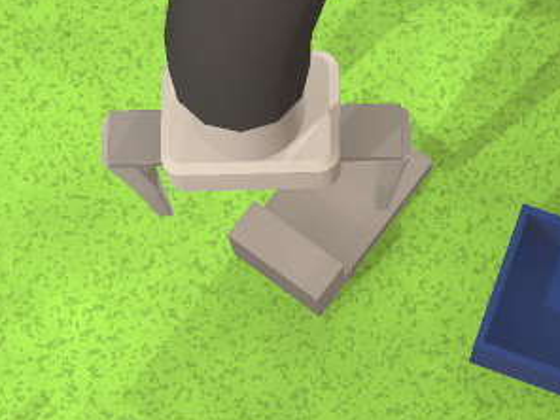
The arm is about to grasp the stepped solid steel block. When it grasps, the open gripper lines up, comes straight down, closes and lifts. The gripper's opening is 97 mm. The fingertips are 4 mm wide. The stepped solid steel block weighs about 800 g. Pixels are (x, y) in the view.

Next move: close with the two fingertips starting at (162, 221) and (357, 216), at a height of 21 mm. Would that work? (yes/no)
no
